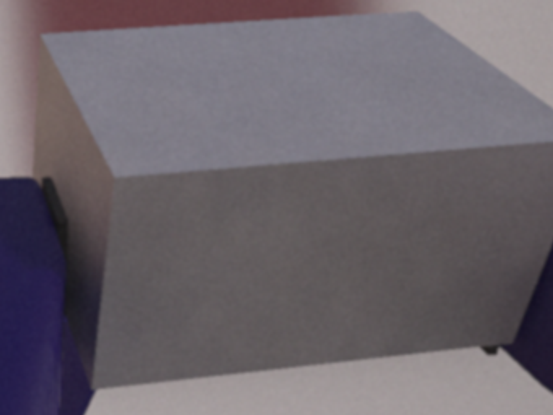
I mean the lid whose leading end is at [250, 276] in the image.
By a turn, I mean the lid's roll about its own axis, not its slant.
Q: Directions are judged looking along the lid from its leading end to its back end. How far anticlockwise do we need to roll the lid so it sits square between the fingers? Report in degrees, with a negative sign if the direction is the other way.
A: 5
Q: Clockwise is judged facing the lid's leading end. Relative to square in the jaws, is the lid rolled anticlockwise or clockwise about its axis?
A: Clockwise
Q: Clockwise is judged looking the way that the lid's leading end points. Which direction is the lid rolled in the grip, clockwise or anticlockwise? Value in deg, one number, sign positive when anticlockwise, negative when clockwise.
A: 5
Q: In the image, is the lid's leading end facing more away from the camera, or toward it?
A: Away
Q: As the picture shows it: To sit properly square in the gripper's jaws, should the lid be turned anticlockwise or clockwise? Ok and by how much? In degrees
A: 5° clockwise
